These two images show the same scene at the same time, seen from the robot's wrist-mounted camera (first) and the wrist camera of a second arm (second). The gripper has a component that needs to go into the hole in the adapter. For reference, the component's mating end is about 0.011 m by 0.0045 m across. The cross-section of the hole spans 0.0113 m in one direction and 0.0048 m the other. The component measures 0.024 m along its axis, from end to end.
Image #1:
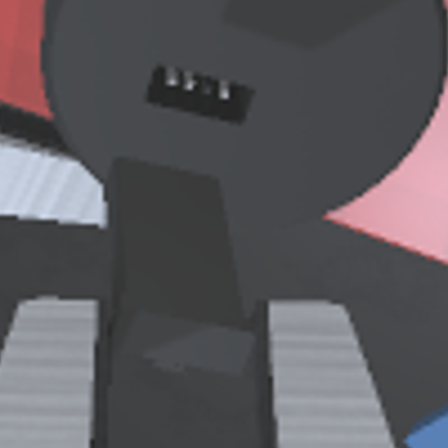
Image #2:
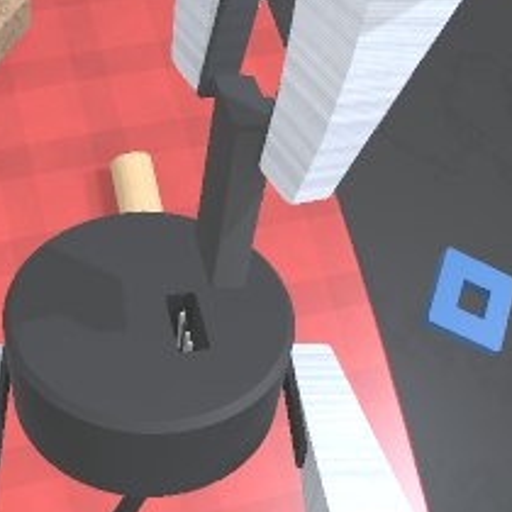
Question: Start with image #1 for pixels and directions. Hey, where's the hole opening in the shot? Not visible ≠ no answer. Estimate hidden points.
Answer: (199, 95)
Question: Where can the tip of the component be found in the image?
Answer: (161, 183)
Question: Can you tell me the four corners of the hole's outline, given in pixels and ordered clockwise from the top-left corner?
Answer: (155, 64), (256, 88), (242, 125), (143, 102)
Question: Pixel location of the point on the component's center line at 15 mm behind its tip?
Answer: (173, 276)
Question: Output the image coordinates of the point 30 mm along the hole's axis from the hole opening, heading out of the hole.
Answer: (218, 247)
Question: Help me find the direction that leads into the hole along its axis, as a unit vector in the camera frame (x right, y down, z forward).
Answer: [-0.06, -0.61, 0.79]
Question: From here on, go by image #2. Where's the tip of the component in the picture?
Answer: (218, 260)
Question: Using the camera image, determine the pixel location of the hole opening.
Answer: (187, 321)
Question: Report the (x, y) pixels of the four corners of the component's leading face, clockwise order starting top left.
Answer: (193, 234), (226, 233), (244, 288), (210, 290)
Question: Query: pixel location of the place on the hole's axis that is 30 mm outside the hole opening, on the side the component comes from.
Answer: (203, 163)
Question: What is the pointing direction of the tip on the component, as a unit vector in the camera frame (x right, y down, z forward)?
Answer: [-0.07, 0.68, 0.73]
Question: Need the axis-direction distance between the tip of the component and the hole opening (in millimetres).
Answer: 17.0
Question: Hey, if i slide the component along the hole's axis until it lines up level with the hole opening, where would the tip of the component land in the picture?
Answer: (207, 342)
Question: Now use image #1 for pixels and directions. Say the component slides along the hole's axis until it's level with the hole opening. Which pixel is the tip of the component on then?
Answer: (155, 102)
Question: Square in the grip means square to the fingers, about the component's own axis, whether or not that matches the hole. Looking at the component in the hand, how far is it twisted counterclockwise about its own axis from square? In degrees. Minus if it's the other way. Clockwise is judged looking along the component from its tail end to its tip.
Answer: -17
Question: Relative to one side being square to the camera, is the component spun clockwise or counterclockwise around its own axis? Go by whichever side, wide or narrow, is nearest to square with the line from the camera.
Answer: Clockwise
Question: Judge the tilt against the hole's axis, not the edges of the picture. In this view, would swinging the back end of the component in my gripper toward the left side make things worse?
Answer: No
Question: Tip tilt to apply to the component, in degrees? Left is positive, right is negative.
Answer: -2°
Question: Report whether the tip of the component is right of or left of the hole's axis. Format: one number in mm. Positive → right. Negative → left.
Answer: -4.9
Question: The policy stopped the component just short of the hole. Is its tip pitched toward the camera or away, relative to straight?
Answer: Its tip is pitched toward the camera.
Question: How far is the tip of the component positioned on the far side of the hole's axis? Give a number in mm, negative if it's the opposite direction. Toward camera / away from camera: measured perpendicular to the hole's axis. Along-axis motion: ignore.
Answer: +0.3
